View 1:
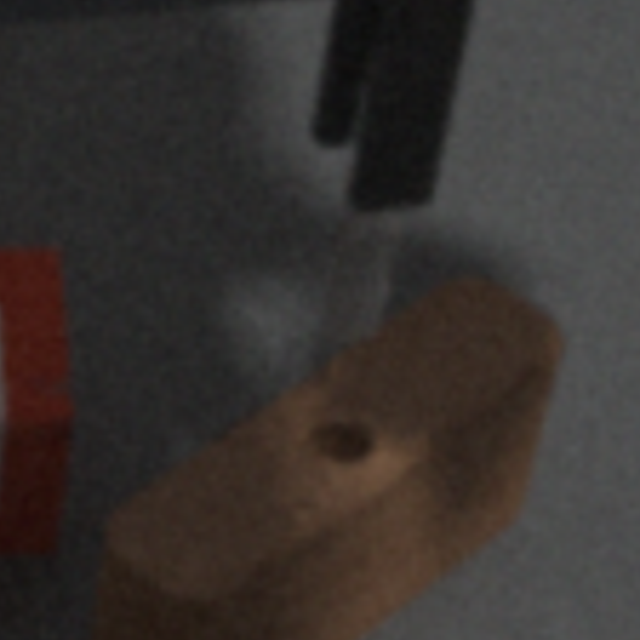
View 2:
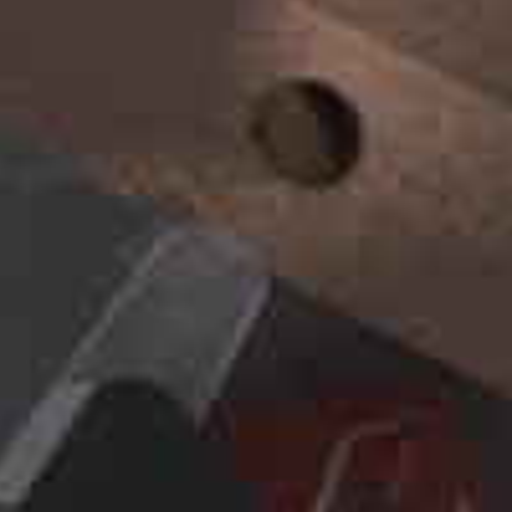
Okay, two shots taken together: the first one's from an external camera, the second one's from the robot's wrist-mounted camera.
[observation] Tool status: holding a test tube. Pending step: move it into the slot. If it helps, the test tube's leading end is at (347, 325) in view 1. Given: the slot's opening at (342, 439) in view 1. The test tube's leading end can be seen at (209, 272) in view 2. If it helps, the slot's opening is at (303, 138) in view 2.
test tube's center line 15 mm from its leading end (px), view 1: (361, 254)
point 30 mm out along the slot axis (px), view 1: (370, 302)
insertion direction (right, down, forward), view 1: [-0.06, 0.71, 0.70]
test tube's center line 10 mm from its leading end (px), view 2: (172, 331)
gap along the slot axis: 21.6 mm
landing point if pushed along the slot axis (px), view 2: (273, 170)
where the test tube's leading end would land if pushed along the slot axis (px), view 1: (327, 423)
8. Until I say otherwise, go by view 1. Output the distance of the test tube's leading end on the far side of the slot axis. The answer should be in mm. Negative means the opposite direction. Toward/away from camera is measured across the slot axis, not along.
3.1
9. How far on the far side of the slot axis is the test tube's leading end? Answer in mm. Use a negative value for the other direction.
3.1
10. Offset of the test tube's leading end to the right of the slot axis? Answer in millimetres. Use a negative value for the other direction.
-2.8
